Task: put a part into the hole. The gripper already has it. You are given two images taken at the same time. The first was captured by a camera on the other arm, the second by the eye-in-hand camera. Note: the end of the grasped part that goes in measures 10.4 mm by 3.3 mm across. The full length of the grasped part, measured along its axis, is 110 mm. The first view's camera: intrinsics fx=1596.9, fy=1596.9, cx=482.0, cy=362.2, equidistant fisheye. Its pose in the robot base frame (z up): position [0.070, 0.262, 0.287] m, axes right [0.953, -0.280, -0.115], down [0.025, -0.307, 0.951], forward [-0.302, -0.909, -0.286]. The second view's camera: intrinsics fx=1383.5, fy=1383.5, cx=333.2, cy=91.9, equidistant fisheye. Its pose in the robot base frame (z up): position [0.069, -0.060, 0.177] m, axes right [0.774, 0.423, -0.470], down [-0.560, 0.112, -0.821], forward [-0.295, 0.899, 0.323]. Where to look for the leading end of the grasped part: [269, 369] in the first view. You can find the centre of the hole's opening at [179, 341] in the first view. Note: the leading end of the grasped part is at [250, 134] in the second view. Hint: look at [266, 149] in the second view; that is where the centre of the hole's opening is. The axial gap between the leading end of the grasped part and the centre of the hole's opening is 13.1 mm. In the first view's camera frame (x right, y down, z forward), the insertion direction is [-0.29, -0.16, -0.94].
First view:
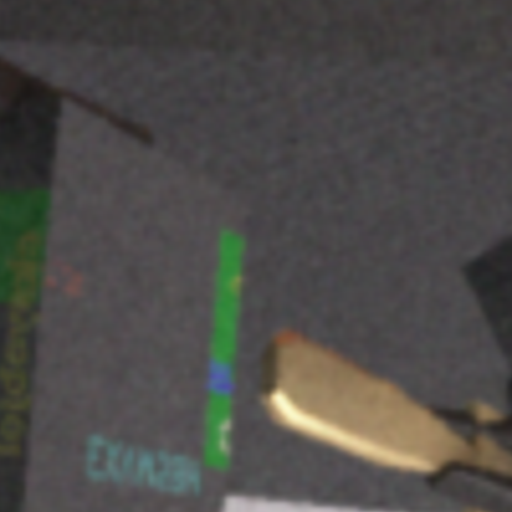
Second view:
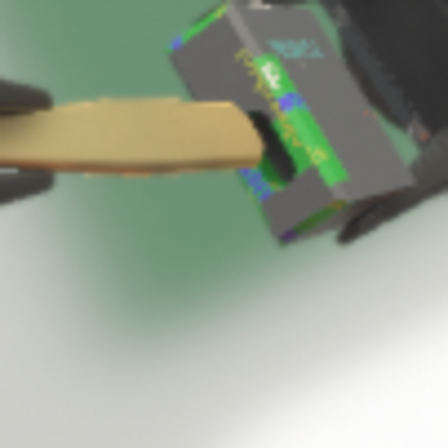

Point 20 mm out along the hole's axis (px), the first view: [263, 372]
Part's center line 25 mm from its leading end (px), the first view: [355, 409]
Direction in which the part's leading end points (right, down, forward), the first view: [-0.29, -0.20, -0.94]
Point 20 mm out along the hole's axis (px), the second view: [211, 156]
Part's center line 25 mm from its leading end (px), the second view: [167, 137]
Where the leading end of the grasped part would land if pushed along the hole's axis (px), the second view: [284, 130]
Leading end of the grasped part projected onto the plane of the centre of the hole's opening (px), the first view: [214, 349]
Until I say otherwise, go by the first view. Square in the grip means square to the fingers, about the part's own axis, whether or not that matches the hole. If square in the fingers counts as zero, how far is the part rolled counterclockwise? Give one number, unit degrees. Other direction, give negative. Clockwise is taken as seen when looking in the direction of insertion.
29
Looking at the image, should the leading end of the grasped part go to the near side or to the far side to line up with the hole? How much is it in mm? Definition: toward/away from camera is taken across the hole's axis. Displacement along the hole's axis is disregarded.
4.1 mm to the far side
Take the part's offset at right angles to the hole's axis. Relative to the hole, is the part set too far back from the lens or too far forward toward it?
Too far forward toward the lens, 4.1 mm.
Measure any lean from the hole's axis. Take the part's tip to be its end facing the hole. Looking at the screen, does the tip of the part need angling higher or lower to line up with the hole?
Lower
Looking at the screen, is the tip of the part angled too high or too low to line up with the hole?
Too high
